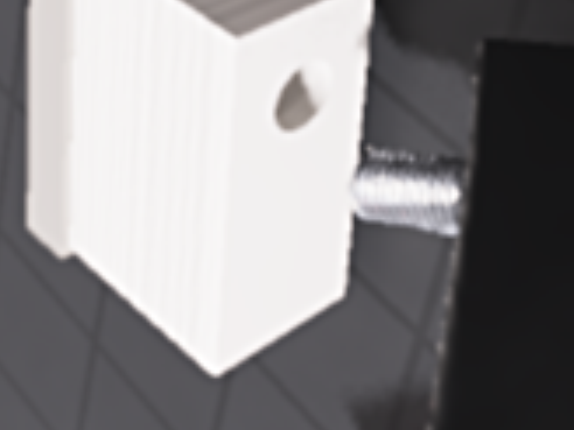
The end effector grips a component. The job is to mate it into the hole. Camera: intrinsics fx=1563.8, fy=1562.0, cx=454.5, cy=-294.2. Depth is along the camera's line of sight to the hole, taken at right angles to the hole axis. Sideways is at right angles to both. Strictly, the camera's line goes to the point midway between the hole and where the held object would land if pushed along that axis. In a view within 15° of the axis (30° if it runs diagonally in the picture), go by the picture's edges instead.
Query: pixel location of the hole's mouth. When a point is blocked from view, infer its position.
(303, 96)

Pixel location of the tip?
(370, 182)

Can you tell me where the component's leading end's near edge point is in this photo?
(350, 171)

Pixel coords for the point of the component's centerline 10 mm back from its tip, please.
(440, 193)

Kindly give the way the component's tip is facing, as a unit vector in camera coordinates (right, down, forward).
[-0.79, 0.07, 0.60]

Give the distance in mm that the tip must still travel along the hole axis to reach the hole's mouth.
11.4 mm

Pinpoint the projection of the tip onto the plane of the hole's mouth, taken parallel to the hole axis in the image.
(301, 134)

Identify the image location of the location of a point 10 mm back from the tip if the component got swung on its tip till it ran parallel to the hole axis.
(434, 228)

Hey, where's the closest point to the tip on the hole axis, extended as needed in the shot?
(372, 144)

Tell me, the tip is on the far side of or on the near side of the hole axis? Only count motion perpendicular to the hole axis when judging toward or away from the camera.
far side

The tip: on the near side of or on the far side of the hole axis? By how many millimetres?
far side, 3.9 mm

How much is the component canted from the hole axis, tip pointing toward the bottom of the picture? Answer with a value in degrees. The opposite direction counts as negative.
19
